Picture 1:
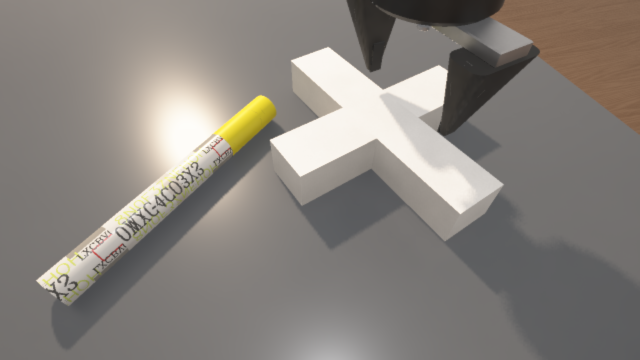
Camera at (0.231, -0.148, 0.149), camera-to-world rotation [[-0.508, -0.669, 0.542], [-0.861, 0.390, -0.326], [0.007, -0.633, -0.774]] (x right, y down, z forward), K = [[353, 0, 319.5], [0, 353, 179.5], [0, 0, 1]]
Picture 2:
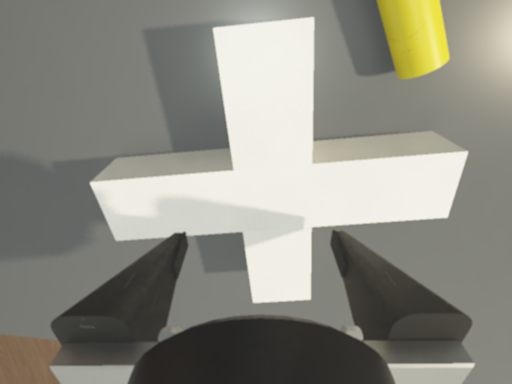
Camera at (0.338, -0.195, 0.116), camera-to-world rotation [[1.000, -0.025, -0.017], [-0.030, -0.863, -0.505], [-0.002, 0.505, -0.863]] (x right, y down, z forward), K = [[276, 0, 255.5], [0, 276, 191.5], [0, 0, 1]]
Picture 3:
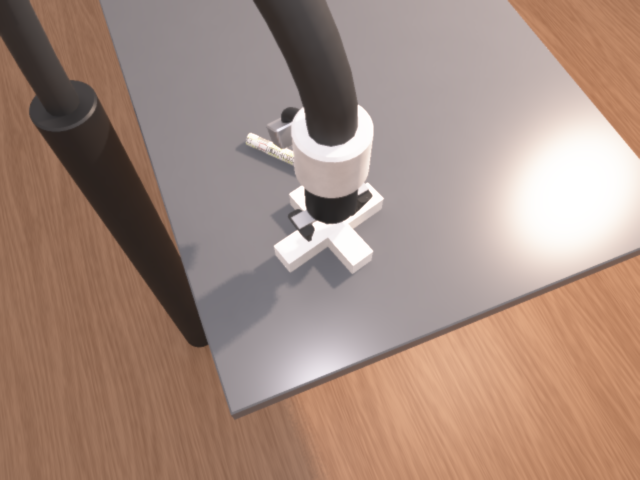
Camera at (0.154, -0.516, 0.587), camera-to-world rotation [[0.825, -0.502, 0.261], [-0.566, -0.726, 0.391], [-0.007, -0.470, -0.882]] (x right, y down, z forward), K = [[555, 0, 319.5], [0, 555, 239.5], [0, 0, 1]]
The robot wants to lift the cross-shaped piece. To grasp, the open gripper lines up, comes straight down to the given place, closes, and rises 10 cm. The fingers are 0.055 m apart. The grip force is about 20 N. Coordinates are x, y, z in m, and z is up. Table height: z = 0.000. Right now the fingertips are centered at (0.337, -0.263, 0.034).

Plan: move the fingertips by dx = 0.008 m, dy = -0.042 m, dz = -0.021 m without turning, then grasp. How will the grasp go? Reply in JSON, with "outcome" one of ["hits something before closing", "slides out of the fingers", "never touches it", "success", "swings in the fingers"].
{"outcome": "success"}
